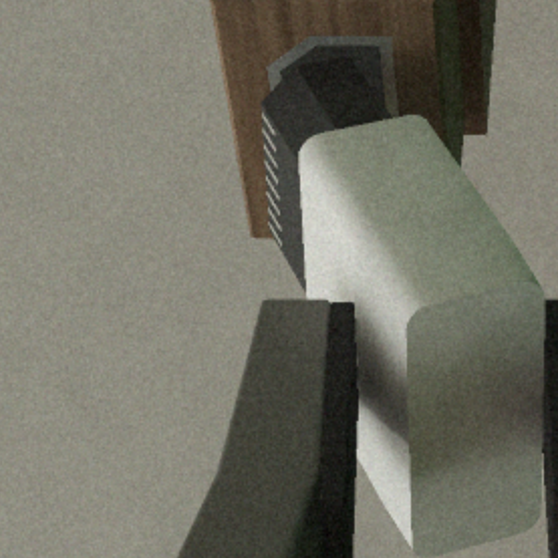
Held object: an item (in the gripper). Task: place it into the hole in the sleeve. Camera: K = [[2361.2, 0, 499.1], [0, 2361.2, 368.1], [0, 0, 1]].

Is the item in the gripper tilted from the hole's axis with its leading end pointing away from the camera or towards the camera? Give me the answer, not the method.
Away
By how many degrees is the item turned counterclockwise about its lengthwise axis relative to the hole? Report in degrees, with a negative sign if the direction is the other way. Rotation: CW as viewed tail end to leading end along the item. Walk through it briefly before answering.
Across its leading end, its midline runs from (264, 166) to (352, 147)
Matched to the hole, that would run from (264, 169) to (352, 144)
So it's rolled about 4° clockwise
Answer: -4
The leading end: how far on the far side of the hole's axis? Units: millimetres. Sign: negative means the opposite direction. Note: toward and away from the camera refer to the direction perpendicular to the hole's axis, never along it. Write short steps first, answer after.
Leading end at (308, 157), hole at (337, 127)
Gap along the axis ≈ 3.7 mm
Pushed straight in, it lands at (312, 126)
Its miss has a component of 2.8 px away from the camera
Scale that way ≈ 8.21 px/mm
Offset = 2.8 / 8.21 = 0.3 mm
Answer: 0.3
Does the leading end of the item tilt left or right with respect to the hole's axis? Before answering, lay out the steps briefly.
Leading end at (308, 157)
30 mm back along its center line: (433, 355)
If it were straight, that would be at (269, 435)
The difference has a component of 150.3 px right
At about 13.11 px/mm, that's 150.3 / 13.11 = 11.5 mm
Its tail end leans asin(11.5 / 30) = 23° that way, so its leading end points left
Answer: Left
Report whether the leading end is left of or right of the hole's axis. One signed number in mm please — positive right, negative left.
-2.1
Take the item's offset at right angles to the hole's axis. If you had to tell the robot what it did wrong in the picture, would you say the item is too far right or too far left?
I'd say it's too far left.
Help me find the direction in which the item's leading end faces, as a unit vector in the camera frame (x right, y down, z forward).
[-0.37, -0.57, 0.73]
